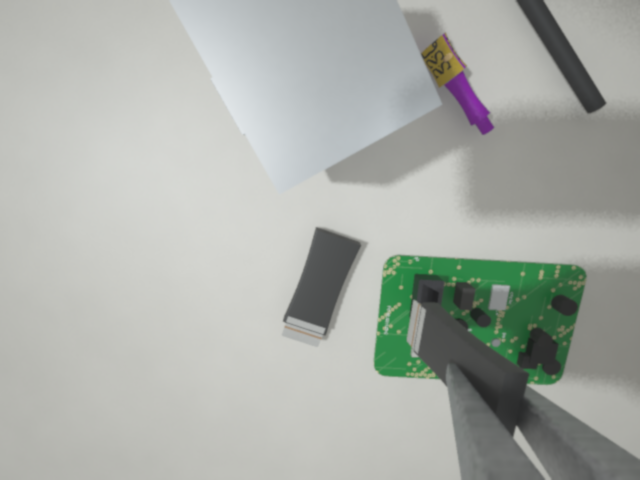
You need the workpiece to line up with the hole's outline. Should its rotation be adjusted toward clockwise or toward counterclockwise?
It should be adjusted toward counterclockwise.

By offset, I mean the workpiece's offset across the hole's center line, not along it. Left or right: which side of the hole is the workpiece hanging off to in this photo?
left

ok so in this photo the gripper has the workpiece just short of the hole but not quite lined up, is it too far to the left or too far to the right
too far to the left

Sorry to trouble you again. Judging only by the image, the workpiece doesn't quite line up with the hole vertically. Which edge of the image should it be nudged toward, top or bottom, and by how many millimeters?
Top, 2.1 mm

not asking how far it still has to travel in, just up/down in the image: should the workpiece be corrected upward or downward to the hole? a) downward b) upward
b

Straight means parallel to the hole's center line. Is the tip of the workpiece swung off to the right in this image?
No.

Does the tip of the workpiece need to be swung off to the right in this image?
Yes.

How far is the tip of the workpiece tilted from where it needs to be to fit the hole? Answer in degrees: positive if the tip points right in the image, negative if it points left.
-11°
